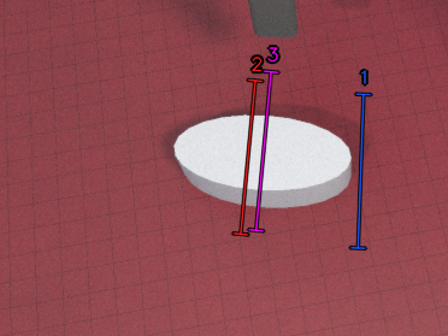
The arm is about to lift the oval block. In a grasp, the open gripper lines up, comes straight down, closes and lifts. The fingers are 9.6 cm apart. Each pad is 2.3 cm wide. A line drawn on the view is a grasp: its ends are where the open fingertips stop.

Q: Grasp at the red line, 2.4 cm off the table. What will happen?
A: It's held firmly, and lifts cleanly.
